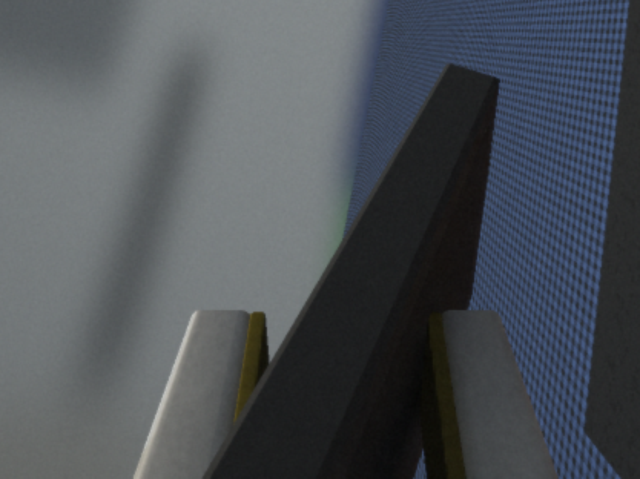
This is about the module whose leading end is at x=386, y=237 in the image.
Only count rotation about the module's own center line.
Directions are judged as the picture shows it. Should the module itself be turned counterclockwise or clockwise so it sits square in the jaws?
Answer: counterclockwise

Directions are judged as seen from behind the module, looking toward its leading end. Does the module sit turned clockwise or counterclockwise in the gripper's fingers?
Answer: counterclockwise

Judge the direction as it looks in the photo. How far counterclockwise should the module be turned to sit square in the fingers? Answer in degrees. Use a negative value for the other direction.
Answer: 27.7

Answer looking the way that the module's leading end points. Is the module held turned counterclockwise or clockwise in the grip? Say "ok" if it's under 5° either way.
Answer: counterclockwise

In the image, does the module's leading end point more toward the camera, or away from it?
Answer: toward
